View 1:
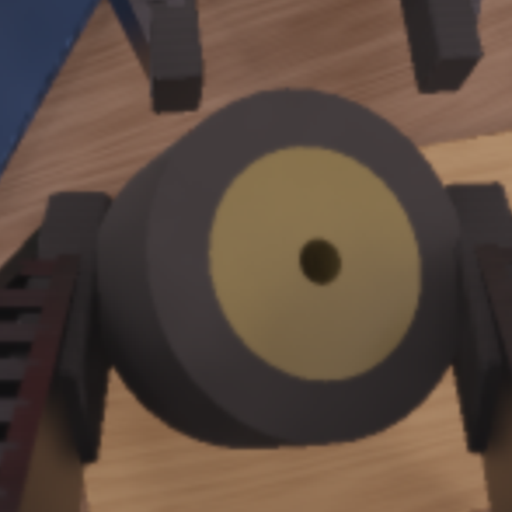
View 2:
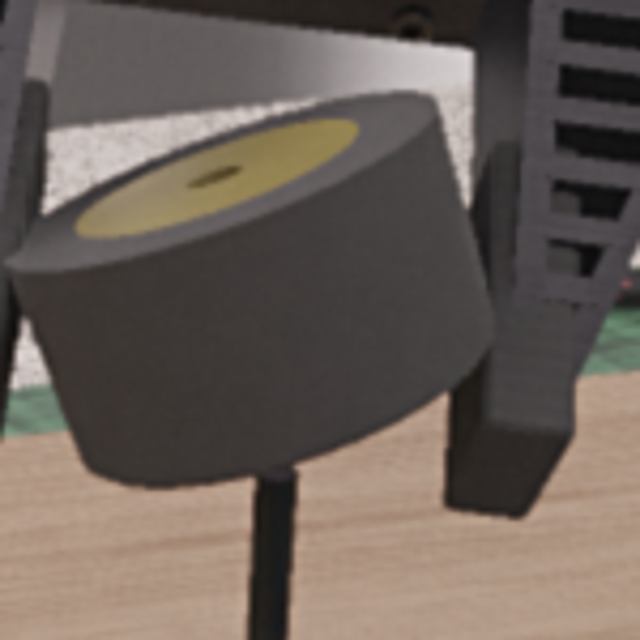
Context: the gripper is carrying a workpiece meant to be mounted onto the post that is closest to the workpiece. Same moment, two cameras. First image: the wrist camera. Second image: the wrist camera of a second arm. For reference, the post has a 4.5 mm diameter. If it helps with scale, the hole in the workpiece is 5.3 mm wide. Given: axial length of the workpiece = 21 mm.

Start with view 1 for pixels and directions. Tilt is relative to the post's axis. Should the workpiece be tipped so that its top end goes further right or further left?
left

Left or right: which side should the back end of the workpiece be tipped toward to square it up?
Left

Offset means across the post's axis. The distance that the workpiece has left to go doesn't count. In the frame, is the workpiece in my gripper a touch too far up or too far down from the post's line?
up
